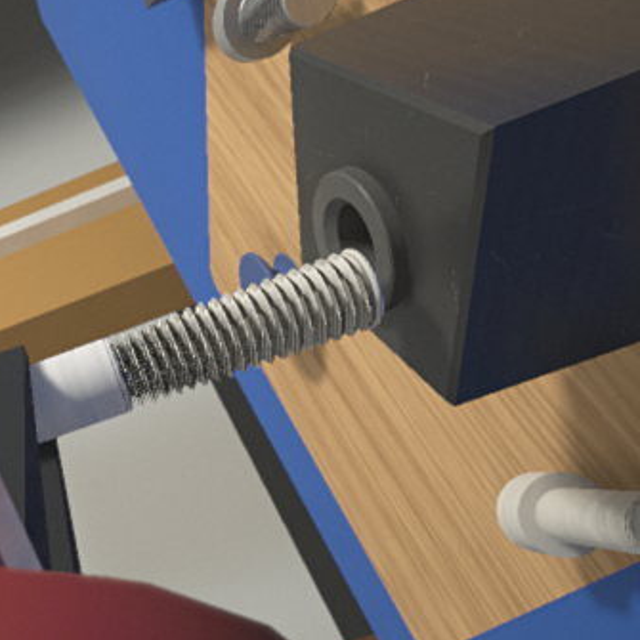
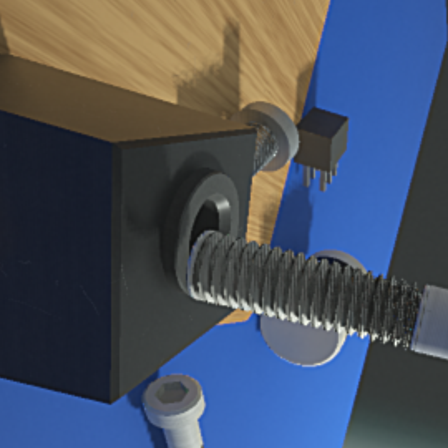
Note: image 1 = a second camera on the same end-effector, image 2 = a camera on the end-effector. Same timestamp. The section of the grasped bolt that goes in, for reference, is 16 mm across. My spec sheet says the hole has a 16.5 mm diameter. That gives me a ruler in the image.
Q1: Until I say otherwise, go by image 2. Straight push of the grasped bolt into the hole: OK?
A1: No. Swing the grasped bolt's rear end 2° closer to the camera, pivoting on its leading end. Move the grasped bolt 6.9 mm up in the image and 14.1 mm farther from the camera. Then push it straight in.
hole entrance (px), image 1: (348, 246)
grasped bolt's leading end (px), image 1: (363, 287)
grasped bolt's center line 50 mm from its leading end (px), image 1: (109, 377)
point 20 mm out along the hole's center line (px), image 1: (254, 282)
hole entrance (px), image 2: (211, 235)
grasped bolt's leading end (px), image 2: (202, 264)
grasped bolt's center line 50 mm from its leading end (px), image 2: (427, 319)
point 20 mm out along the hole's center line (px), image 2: (293, 258)
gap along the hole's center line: 5.8 mm
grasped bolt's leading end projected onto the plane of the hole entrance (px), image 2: (175, 257)
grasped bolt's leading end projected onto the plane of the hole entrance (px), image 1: (393, 276)
